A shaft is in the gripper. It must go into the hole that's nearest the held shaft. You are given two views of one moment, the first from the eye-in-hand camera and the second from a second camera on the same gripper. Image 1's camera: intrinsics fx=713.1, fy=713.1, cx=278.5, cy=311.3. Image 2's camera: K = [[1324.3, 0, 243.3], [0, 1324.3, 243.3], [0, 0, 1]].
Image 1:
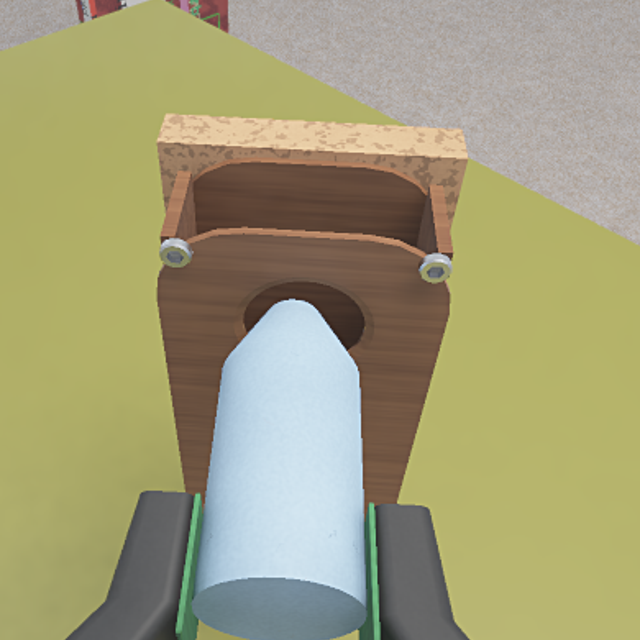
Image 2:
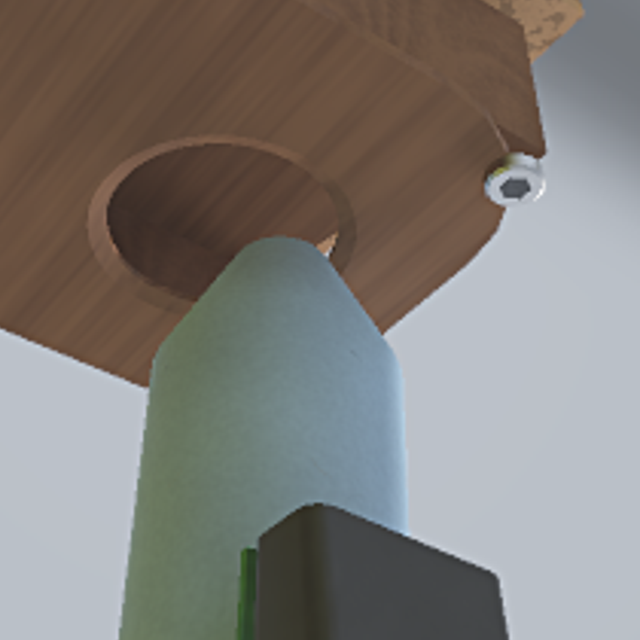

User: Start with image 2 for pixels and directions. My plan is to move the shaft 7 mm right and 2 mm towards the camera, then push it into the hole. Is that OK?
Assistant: Not yet. That move goes the wrong way. Move the shaft 7 mm left and 2 mm towards the camera. Then guide it straight in.

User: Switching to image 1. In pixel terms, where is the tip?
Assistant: [293, 318]

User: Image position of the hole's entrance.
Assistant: [303, 328]

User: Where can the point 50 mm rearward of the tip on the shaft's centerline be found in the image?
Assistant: [282, 545]

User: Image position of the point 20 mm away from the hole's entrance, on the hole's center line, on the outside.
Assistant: [299, 401]

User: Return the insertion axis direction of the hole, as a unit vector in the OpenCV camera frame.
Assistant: [0.07, -0.72, 0.69]

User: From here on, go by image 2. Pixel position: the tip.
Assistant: [281, 269]

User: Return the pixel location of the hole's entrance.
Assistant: [221, 235]

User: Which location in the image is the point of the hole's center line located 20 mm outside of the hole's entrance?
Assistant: [214, 373]

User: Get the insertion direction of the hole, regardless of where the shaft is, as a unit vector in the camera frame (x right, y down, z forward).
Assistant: [0.03, -0.73, 0.68]

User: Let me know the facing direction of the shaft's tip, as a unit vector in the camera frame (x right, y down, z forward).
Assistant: [0.05, -0.73, 0.68]

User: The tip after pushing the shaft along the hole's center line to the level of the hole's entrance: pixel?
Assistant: [281, 247]

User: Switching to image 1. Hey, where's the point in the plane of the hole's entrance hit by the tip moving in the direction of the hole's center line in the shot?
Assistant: [294, 306]

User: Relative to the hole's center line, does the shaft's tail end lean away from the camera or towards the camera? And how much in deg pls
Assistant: Away, 1 deg
